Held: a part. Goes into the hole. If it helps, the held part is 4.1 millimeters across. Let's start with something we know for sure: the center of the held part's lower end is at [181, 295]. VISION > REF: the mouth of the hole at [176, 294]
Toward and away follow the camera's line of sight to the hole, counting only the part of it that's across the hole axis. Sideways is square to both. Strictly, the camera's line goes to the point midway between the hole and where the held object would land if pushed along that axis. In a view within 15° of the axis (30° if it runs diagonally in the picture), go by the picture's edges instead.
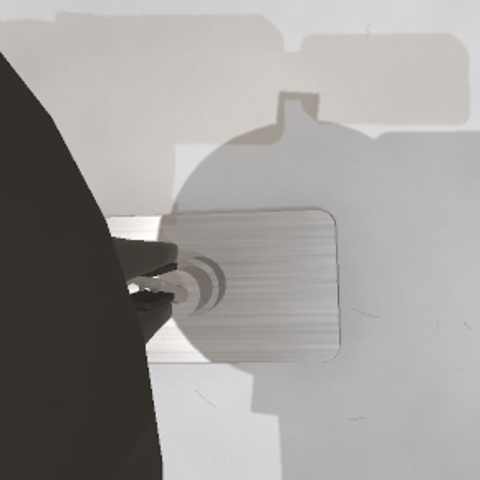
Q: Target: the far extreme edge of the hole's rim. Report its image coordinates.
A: [168, 298]
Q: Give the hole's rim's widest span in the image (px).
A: 19
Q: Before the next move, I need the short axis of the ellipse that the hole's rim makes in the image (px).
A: 18
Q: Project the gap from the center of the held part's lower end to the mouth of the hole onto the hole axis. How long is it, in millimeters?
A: 2 mm
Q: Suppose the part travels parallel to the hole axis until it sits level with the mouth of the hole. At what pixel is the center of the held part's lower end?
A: [183, 294]
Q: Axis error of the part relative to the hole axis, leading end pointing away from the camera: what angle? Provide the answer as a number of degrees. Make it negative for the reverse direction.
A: 7
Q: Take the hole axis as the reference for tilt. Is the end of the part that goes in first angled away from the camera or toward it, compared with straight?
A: away
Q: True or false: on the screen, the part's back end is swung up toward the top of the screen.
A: True
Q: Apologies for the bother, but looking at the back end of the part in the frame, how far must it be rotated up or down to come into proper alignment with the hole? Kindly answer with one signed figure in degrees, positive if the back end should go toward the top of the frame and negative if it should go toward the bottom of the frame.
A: -10°
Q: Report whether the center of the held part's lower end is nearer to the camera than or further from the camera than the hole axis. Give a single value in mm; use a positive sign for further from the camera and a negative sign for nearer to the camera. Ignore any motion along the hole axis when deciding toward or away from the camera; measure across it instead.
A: -2
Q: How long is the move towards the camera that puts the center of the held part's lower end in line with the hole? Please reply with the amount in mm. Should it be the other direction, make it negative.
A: -2
